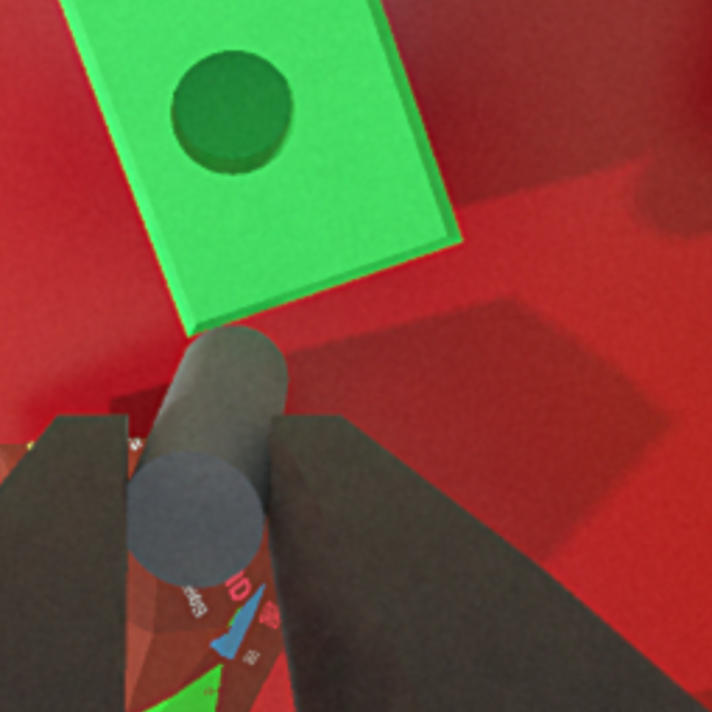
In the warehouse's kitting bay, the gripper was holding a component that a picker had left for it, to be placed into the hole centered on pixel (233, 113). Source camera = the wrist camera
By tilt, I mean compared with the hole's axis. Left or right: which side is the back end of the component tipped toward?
Left

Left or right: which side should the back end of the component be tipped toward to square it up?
Right

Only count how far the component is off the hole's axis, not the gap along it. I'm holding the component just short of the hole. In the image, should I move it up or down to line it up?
up

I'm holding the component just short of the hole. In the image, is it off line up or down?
down

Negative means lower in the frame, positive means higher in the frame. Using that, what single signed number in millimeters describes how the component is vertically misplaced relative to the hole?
-28 mm
